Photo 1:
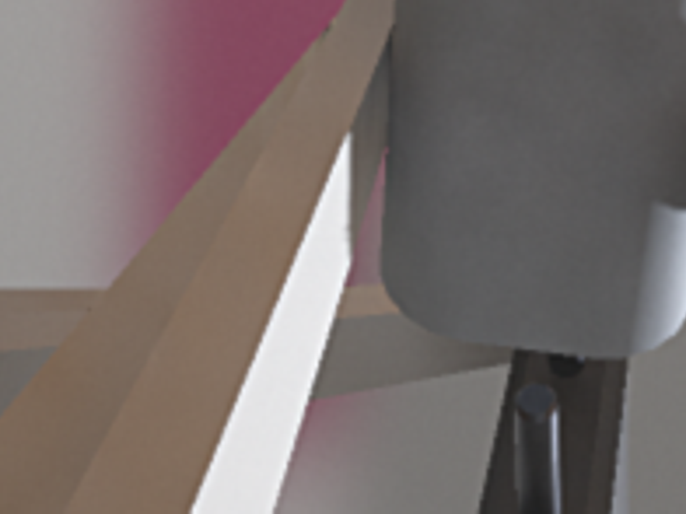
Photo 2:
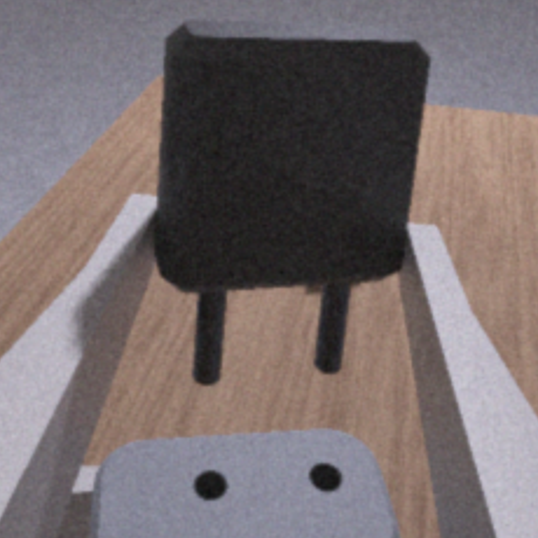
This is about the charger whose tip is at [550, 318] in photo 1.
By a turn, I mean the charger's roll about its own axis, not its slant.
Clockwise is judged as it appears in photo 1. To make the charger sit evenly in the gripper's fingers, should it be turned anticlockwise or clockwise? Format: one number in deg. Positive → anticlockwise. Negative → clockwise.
+18

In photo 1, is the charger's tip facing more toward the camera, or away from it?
toward

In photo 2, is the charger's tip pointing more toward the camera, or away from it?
away

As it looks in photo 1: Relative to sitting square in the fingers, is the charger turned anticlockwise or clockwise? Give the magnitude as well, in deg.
clockwise, 18°
